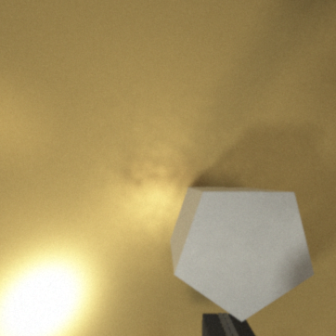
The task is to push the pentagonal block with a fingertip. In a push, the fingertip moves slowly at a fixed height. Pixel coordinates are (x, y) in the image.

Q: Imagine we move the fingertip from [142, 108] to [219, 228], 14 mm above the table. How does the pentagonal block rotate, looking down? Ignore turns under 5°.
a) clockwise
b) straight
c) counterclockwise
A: b
